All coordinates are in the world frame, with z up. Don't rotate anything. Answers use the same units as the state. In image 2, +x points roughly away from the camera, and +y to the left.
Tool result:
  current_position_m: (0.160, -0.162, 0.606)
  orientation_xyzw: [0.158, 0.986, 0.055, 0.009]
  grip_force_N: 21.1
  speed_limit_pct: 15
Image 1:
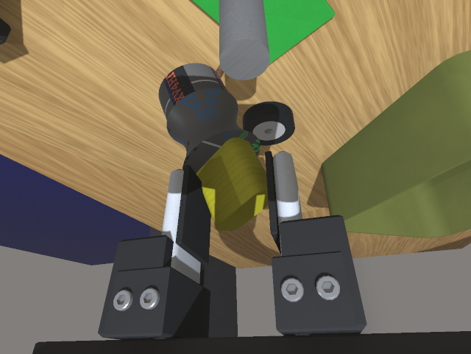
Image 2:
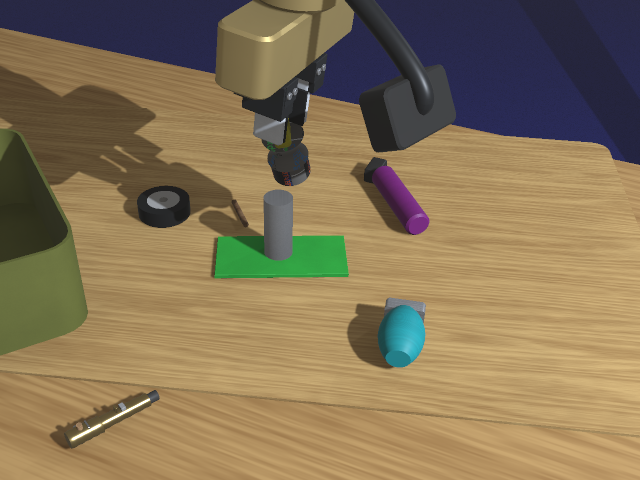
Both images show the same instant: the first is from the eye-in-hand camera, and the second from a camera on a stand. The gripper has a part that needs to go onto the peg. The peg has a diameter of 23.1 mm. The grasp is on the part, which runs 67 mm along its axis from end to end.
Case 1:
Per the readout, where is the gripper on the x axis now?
0.160
